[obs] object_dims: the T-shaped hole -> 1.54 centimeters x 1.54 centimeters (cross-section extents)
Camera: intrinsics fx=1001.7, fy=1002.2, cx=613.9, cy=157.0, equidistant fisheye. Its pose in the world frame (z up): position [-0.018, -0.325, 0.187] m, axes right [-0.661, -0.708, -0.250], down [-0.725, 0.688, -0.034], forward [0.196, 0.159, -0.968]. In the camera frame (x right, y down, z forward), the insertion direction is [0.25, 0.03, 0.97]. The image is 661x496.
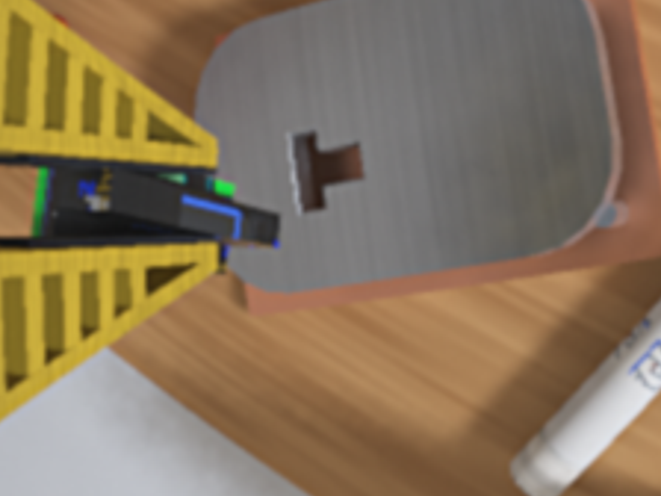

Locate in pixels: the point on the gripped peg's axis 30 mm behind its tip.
[102, 195]

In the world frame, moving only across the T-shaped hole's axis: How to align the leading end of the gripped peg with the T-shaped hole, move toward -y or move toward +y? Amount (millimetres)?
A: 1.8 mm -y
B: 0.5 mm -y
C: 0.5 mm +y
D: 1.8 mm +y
D

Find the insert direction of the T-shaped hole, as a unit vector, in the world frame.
[0.00, 0.00, -1.00]

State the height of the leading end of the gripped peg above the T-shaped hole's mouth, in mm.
44.9 mm

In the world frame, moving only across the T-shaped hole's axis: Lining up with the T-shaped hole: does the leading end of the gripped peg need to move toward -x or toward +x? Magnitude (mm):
+x, 15.9 mm

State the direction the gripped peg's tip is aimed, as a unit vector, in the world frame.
[-0.14, 0.09, -0.99]

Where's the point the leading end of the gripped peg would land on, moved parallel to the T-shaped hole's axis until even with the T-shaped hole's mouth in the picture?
[382, 222]

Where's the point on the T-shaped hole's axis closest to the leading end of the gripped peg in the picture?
[180, 160]

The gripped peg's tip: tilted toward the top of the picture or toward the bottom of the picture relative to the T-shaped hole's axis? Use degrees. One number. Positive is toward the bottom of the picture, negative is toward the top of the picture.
10

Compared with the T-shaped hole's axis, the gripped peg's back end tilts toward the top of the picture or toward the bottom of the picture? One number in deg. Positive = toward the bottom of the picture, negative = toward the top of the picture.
-10

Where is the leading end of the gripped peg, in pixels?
[243, 230]

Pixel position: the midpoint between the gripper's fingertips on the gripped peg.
[190, 204]

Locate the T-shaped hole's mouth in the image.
[326, 167]

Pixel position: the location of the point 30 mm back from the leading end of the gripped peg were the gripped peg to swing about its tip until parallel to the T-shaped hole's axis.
[105, 237]

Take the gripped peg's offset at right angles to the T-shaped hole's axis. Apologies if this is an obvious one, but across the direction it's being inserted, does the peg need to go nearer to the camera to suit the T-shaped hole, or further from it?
further

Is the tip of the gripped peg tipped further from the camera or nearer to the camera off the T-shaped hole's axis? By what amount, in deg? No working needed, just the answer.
Nearer, 2 deg

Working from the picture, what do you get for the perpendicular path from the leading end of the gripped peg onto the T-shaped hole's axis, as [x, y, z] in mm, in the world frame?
[15.9, 1.8, 0.0]

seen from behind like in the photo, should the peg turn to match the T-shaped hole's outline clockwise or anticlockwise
anticlockwise

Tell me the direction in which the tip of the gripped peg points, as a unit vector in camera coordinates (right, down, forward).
[0.28, 0.20, 0.94]

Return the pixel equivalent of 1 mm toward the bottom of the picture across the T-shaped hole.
5.2
